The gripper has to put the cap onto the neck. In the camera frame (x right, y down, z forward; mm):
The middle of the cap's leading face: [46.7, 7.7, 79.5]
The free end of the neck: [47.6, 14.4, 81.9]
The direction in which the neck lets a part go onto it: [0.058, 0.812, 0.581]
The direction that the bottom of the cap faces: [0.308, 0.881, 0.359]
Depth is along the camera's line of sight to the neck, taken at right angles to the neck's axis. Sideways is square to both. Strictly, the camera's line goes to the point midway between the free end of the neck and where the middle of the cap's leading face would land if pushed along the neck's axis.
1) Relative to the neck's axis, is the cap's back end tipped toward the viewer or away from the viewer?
Away
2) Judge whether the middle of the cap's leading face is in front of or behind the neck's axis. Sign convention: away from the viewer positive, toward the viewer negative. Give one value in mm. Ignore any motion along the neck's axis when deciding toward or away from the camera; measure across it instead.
1
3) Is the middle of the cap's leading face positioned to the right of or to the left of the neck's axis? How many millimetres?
2 mm left
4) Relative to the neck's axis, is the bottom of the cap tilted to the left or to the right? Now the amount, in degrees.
20 degrees right
